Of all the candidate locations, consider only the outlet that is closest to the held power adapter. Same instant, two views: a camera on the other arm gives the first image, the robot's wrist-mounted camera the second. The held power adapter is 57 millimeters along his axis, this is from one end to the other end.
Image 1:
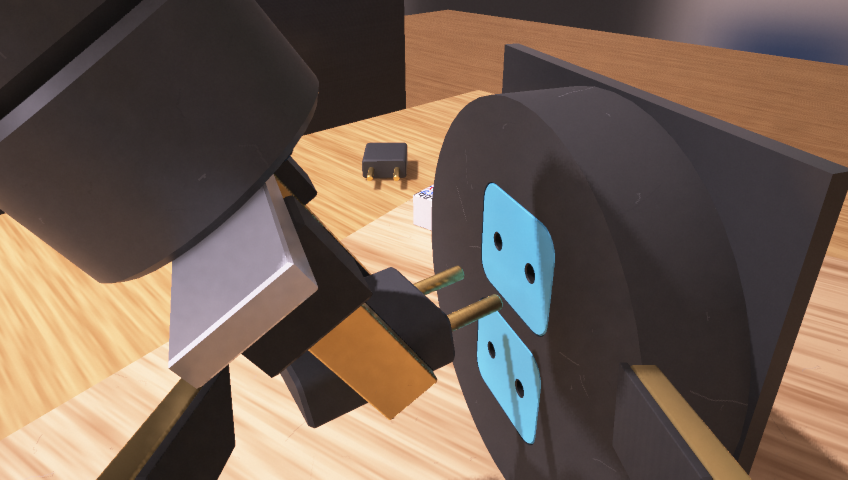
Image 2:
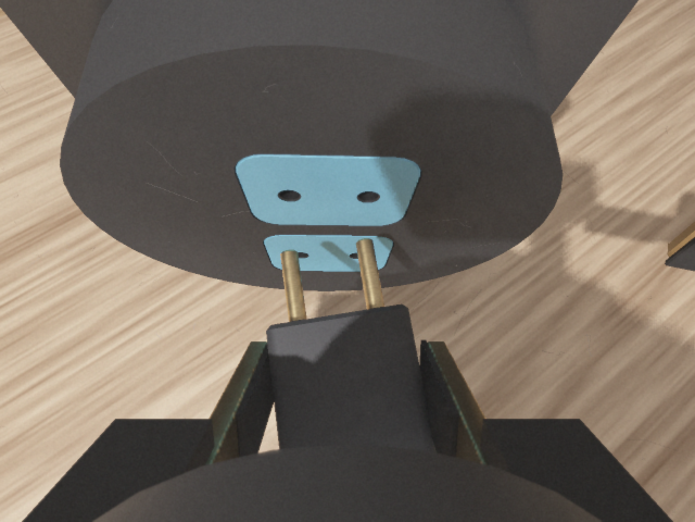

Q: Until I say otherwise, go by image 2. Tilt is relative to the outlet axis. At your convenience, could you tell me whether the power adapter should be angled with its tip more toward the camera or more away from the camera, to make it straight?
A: Away

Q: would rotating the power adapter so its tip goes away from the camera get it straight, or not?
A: yes

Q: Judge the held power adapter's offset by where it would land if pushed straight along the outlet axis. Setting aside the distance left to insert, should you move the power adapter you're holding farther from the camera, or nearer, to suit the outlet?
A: Nearer

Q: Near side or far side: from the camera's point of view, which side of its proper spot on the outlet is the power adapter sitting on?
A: Far side

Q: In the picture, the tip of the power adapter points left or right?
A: left

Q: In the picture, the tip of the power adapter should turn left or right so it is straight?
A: right

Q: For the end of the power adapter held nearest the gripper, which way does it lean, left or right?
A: right
